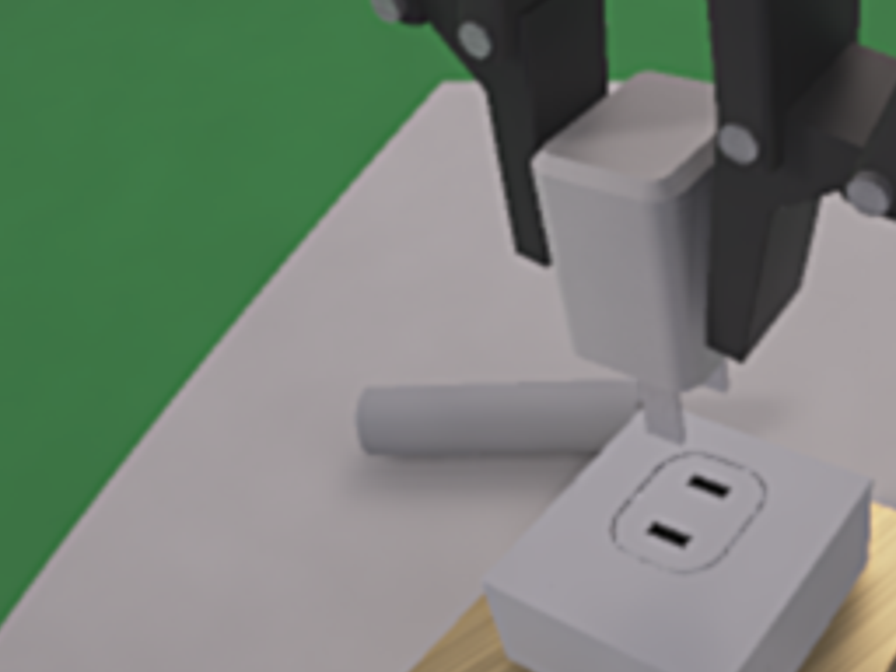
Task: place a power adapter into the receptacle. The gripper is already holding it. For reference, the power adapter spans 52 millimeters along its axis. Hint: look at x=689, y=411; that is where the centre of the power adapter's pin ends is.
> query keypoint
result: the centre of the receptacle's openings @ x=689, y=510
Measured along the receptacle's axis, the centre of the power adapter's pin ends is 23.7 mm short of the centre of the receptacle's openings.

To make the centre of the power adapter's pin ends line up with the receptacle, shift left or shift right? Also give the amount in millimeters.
Left, 2.0 mm
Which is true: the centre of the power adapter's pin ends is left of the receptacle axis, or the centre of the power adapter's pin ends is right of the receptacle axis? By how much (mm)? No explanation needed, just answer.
Right, 2.0 mm
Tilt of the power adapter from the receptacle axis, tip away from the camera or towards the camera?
Away
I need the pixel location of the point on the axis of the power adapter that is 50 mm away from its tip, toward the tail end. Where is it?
x=651, y=131
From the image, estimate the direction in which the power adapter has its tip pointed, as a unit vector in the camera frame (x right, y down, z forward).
[0.11, 0.78, 0.61]
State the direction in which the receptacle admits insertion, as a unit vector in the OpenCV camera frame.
[0.11, 0.81, 0.58]
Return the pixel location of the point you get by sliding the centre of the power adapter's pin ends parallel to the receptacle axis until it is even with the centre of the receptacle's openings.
x=701, y=515
